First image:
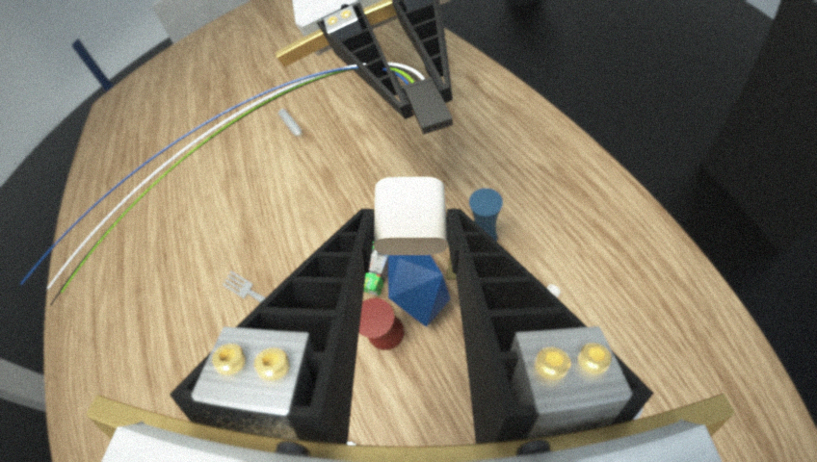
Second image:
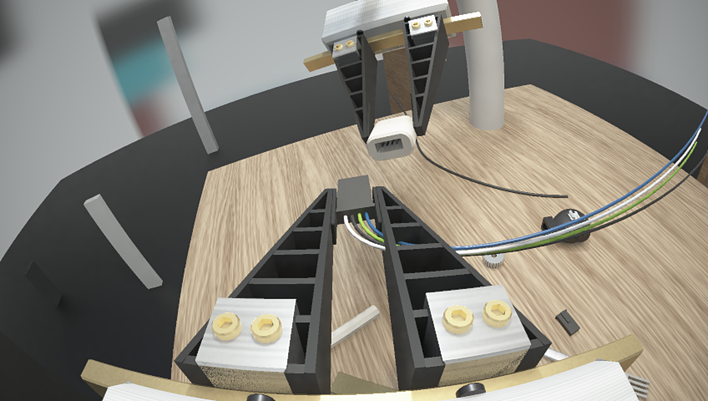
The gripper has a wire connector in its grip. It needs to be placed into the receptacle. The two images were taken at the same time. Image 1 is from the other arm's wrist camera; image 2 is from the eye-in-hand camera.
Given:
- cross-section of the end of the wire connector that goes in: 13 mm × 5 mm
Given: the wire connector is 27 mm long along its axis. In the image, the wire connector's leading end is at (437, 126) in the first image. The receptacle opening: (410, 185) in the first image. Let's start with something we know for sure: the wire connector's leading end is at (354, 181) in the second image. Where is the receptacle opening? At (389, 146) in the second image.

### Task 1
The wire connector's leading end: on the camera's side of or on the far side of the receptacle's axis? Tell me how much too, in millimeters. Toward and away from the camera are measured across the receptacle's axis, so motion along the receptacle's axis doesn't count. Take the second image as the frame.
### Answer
Far side, 7.7 mm
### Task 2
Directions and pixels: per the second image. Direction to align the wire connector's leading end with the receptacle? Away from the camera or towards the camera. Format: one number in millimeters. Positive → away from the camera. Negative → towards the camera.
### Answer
-7.7
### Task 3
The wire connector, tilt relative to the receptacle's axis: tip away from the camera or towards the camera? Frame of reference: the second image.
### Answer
Away
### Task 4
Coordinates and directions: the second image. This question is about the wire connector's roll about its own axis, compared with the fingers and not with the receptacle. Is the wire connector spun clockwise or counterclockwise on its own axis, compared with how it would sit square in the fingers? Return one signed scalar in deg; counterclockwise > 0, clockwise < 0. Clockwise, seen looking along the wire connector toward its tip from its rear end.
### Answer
7
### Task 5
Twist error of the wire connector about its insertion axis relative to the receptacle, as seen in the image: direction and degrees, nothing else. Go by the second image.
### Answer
clockwise 9°
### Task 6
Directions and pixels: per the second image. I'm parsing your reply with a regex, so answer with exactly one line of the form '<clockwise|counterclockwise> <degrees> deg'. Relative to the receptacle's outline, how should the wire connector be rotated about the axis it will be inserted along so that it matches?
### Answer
counterclockwise 9 deg
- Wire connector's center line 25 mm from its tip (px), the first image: (418, 87)
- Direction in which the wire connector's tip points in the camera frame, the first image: [0.29, 0.86, -0.42]
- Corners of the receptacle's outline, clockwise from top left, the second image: (374, 143), (400, 138), (403, 148), (377, 153)
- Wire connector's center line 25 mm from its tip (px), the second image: (355, 213)
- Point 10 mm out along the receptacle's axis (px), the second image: (386, 154)
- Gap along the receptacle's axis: 29.4 mm
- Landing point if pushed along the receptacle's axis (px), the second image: (367, 152)
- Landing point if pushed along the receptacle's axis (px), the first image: (442, 187)
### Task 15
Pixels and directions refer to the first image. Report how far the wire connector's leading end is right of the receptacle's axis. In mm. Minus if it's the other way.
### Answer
11.5
